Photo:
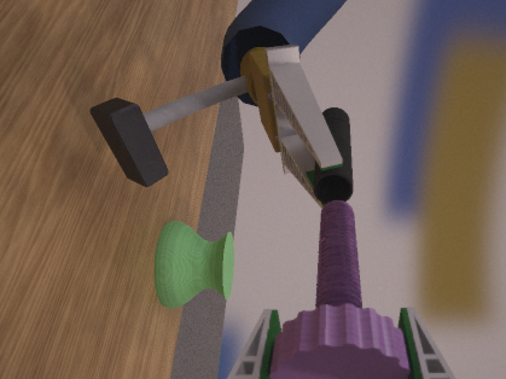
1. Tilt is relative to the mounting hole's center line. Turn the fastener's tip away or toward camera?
toward

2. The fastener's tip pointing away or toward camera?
away

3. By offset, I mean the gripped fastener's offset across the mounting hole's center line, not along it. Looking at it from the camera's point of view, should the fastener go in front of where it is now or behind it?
front

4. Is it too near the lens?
No

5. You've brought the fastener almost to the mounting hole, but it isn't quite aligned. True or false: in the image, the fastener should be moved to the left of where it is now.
True
